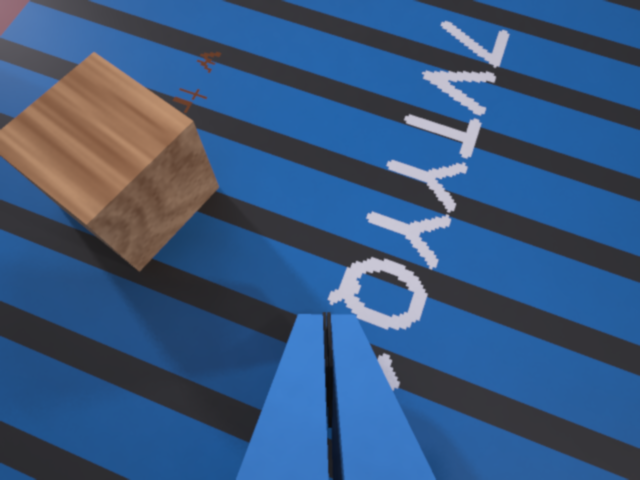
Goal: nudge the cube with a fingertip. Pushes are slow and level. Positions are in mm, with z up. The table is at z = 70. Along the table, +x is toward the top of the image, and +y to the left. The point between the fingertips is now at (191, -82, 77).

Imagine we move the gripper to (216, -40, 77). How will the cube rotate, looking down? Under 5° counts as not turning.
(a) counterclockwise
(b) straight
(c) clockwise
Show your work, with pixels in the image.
The push goes from (326, 338) to (134, 224).
In the image, it goes mostly left.
The center of mass is at (118, 167). Projected to the push's height, it's at (128, 181).
The push's line passes below the center of mass.
Pushing left, below the center of mass, turns it clockwise.
Answer: c

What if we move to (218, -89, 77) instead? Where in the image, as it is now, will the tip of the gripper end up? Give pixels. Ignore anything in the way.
(355, 217)

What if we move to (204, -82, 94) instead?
(328, 253)

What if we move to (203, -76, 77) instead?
(297, 283)

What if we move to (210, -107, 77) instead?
(441, 253)
